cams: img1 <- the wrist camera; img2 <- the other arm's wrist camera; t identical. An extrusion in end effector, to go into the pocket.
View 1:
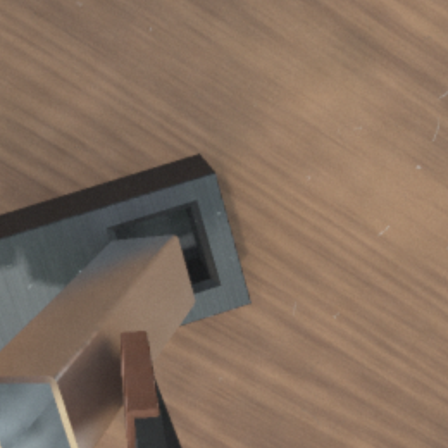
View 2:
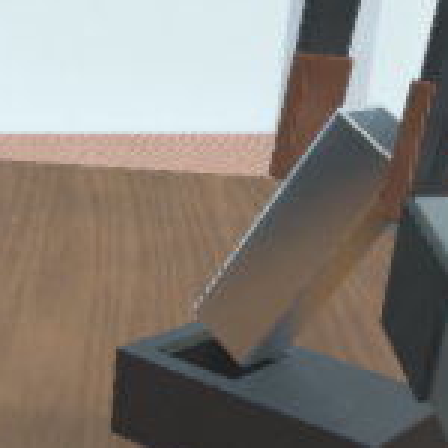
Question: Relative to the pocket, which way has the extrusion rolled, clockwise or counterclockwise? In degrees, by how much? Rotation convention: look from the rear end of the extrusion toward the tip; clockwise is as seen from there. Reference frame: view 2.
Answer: Clockwise, 1 degree
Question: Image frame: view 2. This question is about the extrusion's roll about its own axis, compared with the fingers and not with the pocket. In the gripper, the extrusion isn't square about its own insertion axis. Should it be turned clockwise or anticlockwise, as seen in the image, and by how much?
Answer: clockwise, 15°
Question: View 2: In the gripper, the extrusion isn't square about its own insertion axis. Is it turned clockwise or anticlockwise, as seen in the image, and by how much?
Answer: anticlockwise, 15°
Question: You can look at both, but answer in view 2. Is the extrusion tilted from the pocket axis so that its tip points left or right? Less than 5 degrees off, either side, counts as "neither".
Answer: Left
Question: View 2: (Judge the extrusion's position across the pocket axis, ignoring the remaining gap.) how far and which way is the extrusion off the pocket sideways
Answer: 4 mm right
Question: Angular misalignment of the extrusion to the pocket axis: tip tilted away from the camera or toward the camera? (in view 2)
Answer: Away
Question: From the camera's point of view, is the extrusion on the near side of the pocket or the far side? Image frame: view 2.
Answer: The near side.
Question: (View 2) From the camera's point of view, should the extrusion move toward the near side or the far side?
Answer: Toward the far side.
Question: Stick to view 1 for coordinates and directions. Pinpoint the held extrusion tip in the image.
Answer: (152, 272)
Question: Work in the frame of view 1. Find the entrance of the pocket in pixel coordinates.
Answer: (164, 257)
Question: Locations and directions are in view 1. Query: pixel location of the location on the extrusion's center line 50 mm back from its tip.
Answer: (60, 381)
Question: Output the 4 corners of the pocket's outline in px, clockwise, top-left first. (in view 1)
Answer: (114, 232), (191, 208), (212, 281), (137, 304)
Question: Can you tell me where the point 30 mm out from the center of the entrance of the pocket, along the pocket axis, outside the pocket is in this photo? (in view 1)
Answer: (181, 300)
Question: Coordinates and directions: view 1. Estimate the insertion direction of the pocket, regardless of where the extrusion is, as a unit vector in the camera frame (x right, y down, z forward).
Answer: [-0.10, -0.19, 0.98]
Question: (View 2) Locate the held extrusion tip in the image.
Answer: (239, 329)
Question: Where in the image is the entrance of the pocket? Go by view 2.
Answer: (221, 353)
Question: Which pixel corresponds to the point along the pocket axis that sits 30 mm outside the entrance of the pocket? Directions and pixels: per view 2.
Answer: (234, 240)
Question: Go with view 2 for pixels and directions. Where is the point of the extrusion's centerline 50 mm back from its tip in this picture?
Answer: (354, 181)
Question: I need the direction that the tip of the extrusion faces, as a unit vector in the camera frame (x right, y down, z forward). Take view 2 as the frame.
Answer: [-0.41, 0.68, 0.61]
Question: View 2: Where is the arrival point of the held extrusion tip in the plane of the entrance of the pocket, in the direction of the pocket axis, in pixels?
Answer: (236, 358)
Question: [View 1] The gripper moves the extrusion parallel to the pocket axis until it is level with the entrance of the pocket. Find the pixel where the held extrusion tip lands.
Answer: (148, 262)
